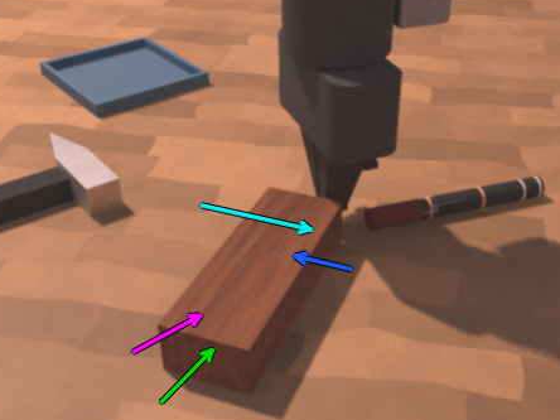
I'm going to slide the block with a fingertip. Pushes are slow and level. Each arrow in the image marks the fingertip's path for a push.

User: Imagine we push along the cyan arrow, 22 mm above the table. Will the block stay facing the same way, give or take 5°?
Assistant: No.
